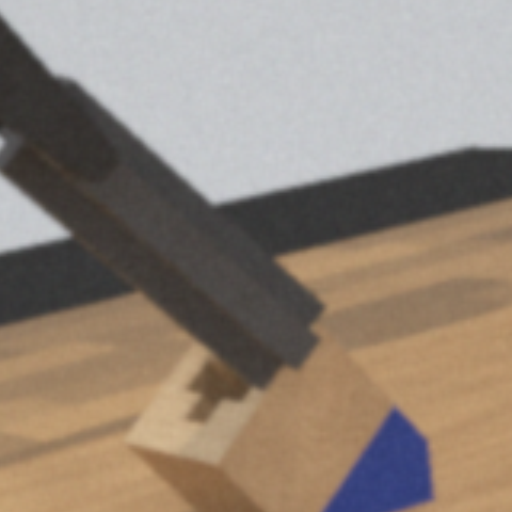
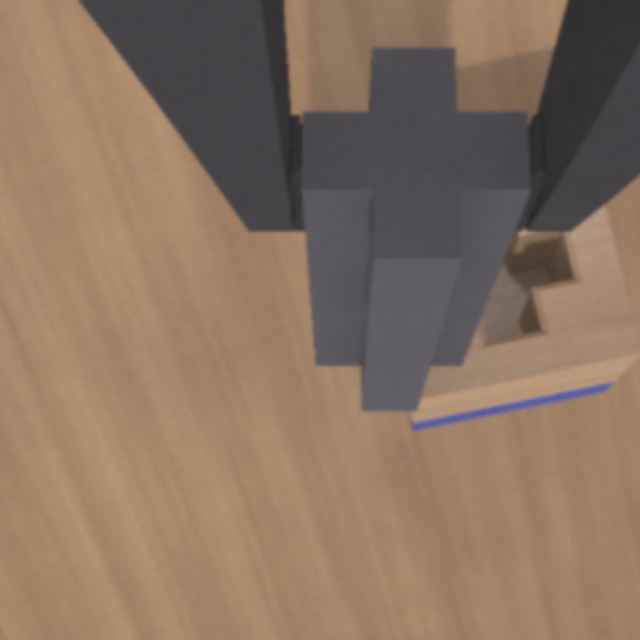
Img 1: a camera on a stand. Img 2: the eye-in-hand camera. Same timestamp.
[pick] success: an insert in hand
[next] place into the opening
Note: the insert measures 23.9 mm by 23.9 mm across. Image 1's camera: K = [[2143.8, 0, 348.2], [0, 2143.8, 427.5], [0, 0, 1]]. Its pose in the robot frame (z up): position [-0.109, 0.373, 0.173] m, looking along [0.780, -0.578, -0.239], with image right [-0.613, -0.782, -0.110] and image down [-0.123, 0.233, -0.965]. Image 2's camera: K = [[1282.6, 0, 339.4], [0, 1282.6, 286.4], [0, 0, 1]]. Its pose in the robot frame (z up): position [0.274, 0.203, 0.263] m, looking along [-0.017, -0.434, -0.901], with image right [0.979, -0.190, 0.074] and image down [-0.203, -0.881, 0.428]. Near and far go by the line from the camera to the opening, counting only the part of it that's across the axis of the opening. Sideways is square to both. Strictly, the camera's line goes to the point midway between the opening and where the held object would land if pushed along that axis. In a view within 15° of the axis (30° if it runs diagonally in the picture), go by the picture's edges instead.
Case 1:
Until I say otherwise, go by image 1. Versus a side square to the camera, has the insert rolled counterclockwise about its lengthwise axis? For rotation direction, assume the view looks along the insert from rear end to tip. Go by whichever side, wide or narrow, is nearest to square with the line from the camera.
yes
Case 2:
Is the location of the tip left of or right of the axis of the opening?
right
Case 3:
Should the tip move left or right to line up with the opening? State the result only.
left
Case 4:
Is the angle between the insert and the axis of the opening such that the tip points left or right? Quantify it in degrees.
5° right
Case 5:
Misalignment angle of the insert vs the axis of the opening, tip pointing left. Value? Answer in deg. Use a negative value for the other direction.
-5
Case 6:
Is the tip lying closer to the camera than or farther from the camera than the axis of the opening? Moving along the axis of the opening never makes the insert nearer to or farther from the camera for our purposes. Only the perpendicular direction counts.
closer
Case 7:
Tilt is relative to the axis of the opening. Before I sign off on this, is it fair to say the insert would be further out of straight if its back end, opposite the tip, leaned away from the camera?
Yes
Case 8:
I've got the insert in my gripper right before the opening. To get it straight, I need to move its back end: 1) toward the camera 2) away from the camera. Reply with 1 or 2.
1
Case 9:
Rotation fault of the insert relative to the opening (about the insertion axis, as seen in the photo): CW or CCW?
CW
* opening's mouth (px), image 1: (221, 378)
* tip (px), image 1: (286, 344)
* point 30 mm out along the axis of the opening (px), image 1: (139, 295)
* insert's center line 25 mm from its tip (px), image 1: (209, 277)
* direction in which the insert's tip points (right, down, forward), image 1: [0.65, 0.56, 0.51]
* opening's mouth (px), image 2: (498, 265)
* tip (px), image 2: (388, 339)
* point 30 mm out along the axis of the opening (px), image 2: (510, 217)
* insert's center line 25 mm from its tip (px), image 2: (394, 295)
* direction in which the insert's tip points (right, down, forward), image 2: [0.00, 0.29, 0.96]
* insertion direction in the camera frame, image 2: [0.06, 0.22, 0.97]
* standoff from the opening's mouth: 4.2 mm
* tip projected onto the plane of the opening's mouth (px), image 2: (389, 344)
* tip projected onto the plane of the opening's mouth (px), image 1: (297, 356)
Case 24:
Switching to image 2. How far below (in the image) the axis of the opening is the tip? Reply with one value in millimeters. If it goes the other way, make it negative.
+13.2
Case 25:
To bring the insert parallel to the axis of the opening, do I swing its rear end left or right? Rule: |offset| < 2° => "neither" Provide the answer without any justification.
left
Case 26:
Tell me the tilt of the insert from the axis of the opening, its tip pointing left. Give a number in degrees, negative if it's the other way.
+4
